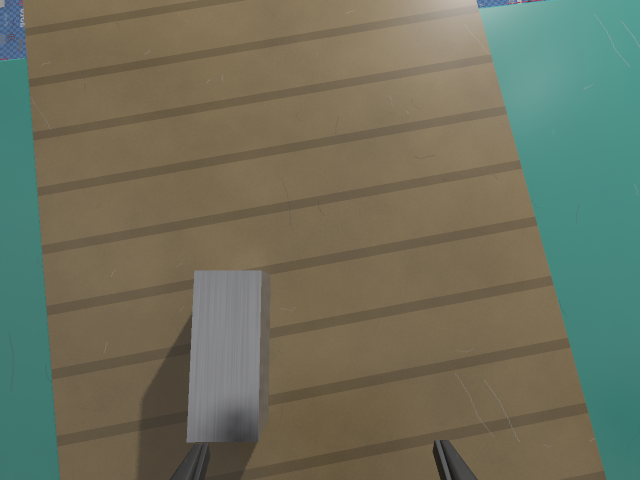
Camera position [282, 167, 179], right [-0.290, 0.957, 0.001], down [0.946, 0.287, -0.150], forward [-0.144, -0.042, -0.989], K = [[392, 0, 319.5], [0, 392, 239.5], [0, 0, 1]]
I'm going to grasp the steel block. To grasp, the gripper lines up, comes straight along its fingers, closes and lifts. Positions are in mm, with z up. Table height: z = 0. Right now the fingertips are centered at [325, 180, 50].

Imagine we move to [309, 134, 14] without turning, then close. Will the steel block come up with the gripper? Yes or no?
Yes

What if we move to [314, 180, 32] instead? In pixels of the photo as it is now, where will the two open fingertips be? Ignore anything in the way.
[233, 398] and [426, 395]
